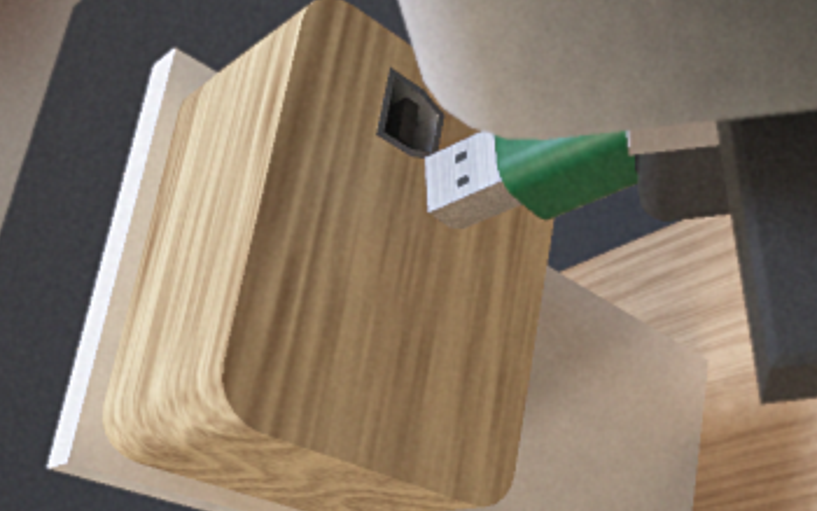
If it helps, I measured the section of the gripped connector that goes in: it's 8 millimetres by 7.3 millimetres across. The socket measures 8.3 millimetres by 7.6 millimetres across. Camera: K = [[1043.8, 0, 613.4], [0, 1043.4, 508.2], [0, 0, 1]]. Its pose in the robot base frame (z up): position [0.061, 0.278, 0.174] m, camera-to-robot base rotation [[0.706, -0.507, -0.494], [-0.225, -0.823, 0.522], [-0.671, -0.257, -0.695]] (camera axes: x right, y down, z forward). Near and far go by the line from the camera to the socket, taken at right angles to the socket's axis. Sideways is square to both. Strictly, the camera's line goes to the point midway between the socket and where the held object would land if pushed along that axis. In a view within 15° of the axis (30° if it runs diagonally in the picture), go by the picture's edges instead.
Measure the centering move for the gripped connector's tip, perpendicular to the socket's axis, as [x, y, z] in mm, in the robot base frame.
[5.7, 11.0, 2.9]
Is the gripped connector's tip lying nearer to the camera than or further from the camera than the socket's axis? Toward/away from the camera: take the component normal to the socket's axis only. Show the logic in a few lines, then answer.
Leading end at [443, 199], socket at [412, 119]
Gap along the axis ≈ 6.3 mm
Pushed straight in, it lands at [413, 211]
Its miss has a component of 40.1 px nearer to the camera
Scale that way ≈ 5.54 px/mm
Offset = 40.1 / 5.54 = 7.2 mm
So: nearer
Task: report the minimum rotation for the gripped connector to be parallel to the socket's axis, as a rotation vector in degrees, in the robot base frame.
[-6, -12, -13]
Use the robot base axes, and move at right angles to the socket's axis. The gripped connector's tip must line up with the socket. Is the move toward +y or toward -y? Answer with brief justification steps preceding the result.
Move toward the bottom of the picture ≈ -10.5 mm, along [-0.31, -0.60, -0.74]
Move further from the camera ≈ 7.2 mm, along [0.34, 0.66, -0.67]
y: -10.5 × -0.6 + 7.2 × 0.66 = 11.1 mm
So: +y
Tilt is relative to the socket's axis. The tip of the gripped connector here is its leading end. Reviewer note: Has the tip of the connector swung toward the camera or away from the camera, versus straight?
The tip has swung 19° toward the camera.
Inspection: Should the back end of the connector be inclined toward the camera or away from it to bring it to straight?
The back end should be inclined 19° toward the camera.
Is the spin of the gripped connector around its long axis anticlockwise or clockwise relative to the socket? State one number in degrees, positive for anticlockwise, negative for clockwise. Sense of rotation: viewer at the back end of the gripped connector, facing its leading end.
+5
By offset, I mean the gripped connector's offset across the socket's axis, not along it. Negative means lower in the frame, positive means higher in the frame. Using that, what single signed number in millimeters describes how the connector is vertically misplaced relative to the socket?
-10.5 mm
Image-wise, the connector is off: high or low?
Low
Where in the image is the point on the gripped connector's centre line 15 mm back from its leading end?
[540, 155]
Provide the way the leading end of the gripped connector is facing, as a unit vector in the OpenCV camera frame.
[-0.87, 0.23, 0.43]
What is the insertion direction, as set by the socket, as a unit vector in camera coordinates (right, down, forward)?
[-0.73, 0.07, 0.68]
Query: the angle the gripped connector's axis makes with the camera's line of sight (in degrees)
62
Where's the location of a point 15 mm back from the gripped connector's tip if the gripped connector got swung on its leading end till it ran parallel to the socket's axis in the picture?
[520, 164]
